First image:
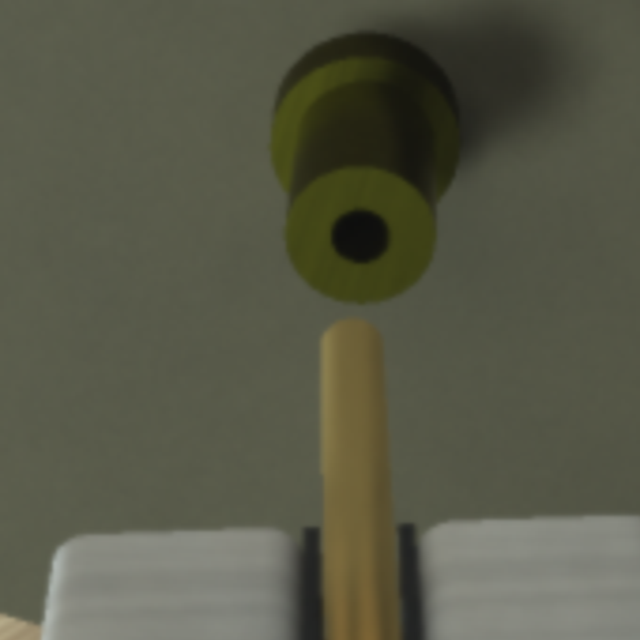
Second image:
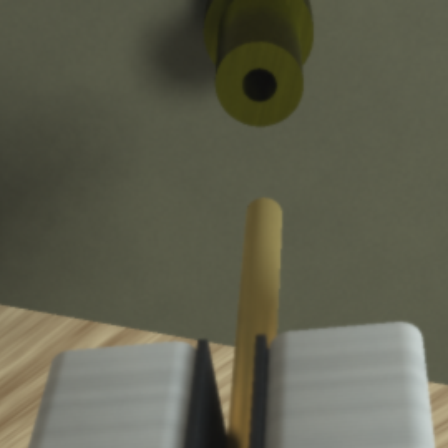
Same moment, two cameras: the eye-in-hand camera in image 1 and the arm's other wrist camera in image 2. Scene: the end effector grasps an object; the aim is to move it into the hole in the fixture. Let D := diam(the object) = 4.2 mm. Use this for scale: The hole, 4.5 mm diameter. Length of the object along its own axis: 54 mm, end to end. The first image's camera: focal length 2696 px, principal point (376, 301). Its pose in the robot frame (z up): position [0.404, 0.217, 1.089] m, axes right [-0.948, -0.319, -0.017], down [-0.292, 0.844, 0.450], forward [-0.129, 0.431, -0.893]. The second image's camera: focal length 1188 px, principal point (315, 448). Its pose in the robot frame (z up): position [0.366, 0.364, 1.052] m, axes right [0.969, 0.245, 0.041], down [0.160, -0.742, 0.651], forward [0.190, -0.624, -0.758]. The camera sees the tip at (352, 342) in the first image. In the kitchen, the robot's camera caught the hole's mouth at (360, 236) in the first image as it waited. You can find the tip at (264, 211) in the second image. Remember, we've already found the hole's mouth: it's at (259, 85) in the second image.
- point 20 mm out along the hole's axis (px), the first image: (353, 360)
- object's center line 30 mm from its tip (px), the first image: (360, 585)
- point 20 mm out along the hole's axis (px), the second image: (260, 157)
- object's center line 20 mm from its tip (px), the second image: (258, 309)
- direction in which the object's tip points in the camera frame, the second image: [0.00, -0.66, 0.75]
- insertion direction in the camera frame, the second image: [-0.04, -0.65, 0.76]
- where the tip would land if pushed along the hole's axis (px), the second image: (262, 115)
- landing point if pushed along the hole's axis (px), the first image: (360, 186)
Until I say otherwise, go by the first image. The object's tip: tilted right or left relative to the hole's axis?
left
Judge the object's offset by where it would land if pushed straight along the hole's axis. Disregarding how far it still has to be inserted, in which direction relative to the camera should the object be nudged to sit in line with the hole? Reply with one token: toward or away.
away
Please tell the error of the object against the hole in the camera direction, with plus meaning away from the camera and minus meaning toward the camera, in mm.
-4 mm
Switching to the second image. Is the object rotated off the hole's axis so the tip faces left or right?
right
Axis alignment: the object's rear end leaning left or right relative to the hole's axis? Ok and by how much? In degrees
left, 2°
